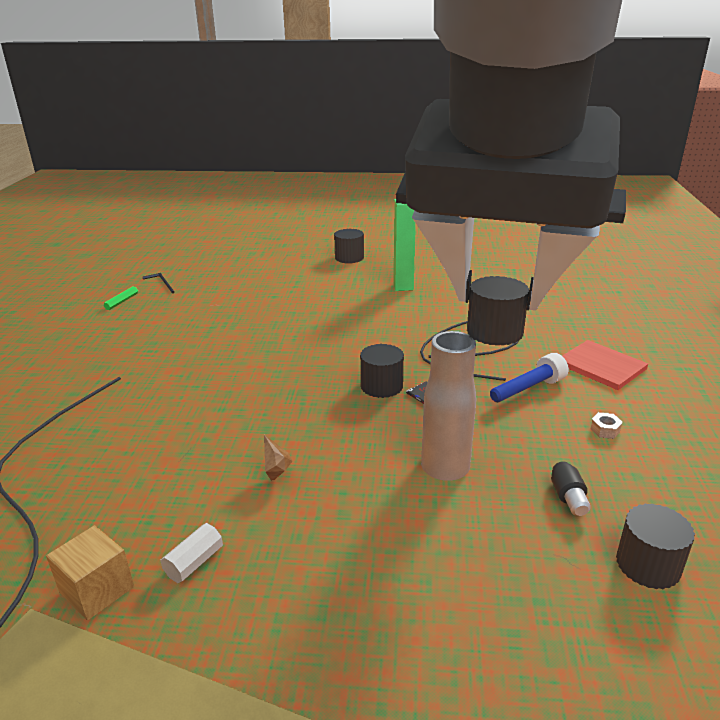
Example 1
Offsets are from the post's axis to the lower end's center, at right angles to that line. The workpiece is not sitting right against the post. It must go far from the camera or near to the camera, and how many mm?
Near to the camera, by 11.7 mm.
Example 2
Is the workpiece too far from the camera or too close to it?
Too far from the camera, by 11.7 mm.
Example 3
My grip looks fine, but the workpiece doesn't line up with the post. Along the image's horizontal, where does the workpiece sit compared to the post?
To the right of it.
